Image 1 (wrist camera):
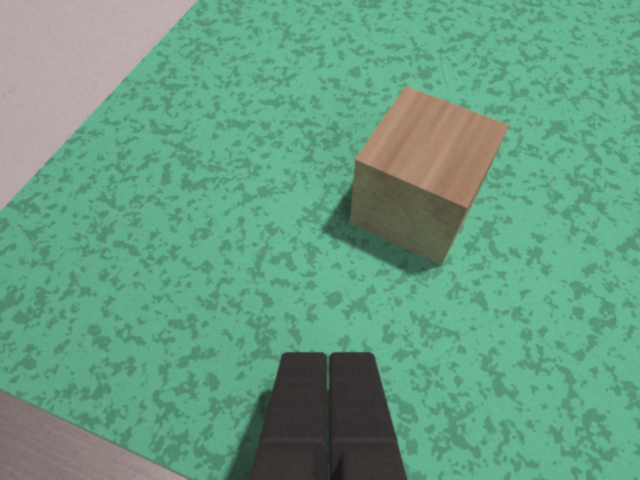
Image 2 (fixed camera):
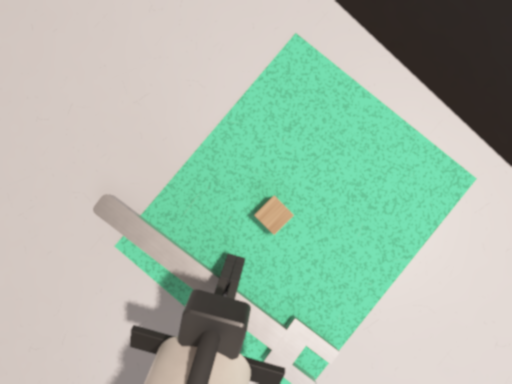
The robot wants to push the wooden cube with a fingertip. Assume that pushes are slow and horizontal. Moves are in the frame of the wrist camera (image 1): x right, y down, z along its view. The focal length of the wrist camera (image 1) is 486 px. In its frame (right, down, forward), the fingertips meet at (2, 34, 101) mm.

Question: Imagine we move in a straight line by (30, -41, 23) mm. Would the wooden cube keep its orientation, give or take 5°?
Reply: No.

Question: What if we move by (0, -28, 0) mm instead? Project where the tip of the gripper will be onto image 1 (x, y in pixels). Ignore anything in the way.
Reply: (328, 271)
